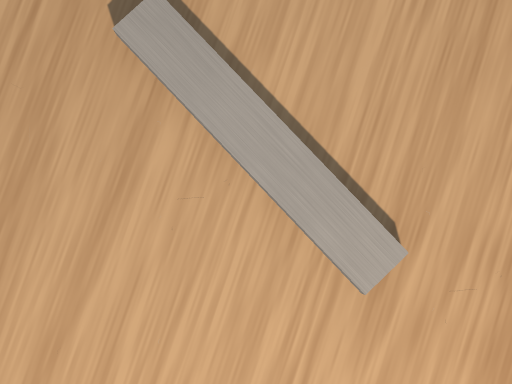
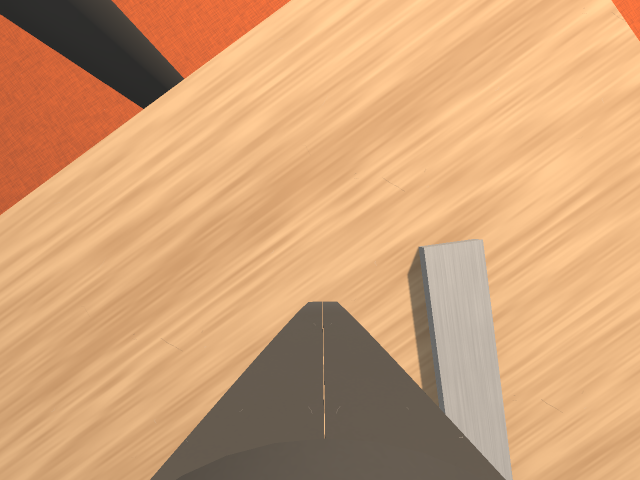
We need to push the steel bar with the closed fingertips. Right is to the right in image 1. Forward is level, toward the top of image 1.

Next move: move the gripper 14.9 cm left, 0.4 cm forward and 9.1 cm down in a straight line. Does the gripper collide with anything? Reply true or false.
false
